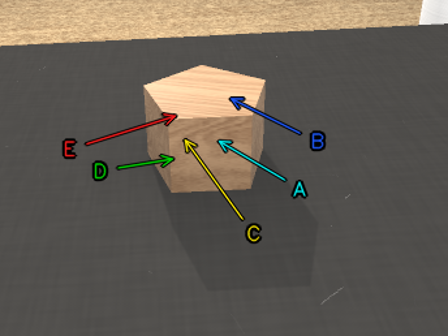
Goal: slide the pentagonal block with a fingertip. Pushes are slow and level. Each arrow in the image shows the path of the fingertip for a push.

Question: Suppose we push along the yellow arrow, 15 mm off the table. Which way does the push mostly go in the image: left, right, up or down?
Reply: up

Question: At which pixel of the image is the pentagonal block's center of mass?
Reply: (206, 127)

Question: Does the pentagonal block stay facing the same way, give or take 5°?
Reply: No
